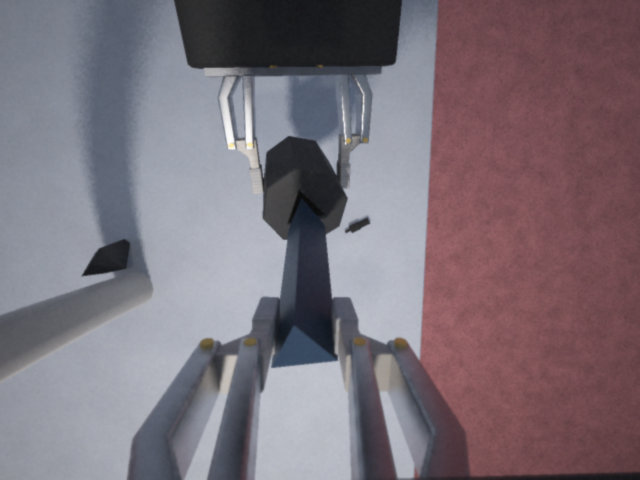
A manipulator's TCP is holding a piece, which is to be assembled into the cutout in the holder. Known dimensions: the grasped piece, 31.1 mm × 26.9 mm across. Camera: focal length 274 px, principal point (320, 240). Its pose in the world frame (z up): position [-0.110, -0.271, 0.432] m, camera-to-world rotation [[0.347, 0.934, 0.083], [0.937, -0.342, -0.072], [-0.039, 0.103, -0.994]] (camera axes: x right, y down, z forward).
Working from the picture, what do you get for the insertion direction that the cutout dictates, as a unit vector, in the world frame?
[-0.53, 0.00, -0.85]
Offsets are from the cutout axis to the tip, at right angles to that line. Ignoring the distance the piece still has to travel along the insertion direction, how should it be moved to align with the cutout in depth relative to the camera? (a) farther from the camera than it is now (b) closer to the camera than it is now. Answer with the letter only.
b
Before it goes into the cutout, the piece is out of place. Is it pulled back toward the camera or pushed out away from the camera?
Pushed out
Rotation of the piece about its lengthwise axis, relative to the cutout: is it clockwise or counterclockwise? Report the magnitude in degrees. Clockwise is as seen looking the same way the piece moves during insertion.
clockwise, 3 degrees
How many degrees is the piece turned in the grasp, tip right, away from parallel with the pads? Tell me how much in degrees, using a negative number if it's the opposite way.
0
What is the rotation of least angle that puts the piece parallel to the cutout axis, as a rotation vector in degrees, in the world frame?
[-4, 6, 3]
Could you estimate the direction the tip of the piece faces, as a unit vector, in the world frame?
[-0.44, 0.09, -0.89]
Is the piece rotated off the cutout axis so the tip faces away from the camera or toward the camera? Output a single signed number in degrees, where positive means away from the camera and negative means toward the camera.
5
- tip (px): (305, 218)
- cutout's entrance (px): (304, 210)
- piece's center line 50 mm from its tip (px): (304, 253)
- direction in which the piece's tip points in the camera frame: [-0.03, -0.54, 0.84]
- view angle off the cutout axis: 30 degrees
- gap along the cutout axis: 6 mm
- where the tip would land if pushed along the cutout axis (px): (304, 214)
